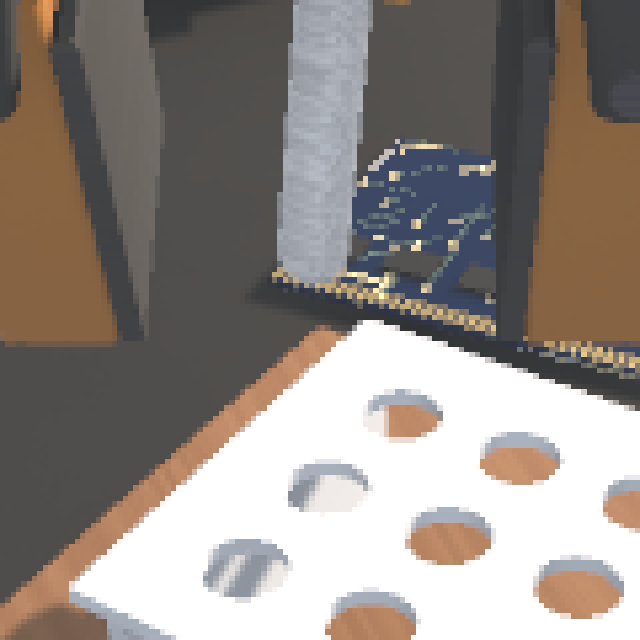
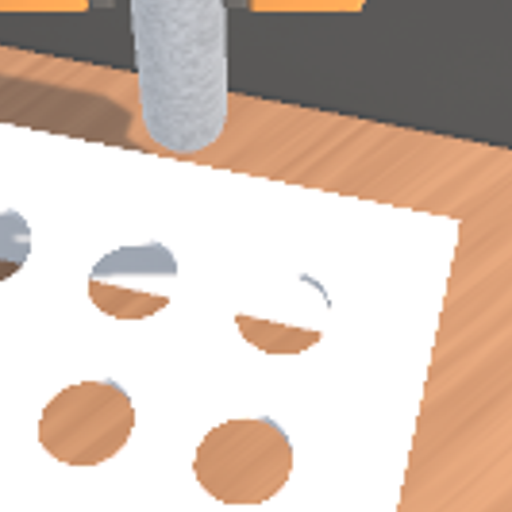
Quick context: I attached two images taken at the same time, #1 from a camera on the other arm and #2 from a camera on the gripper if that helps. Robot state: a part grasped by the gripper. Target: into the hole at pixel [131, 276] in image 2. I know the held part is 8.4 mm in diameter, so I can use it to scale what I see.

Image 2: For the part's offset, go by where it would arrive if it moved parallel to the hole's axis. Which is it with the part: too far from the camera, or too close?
Too far from the camera, 3 mm.

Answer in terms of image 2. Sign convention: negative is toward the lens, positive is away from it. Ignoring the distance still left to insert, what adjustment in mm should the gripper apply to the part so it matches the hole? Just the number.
-3

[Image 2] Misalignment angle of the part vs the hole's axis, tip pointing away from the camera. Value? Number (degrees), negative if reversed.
6

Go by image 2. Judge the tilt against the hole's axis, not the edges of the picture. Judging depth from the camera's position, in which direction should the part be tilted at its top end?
Away from the camera's position

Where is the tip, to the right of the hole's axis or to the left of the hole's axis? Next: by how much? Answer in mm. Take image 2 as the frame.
8 mm right

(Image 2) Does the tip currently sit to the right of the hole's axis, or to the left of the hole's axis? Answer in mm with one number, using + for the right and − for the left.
8
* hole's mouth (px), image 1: (326, 487)
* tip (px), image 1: (310, 278)
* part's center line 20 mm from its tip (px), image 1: (322, 130)
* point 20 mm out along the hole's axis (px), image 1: (321, 355)
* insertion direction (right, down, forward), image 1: [0.02, 0.80, 0.61]
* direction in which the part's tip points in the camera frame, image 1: [-0.08, 0.80, 0.60]
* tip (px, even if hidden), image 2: (185, 128)
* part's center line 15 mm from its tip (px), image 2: (181, 57)
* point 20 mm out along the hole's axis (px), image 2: (114, 188)
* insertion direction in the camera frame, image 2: [0.05, 0.55, 0.84]
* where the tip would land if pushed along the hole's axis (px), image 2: (199, 245)
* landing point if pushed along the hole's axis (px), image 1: (317, 446)

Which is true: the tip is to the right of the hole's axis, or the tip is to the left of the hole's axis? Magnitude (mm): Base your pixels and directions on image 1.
1 mm left

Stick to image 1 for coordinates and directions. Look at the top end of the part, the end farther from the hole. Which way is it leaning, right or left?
Right

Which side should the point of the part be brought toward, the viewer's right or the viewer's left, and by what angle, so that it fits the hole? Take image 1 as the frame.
The viewer's right, 6°
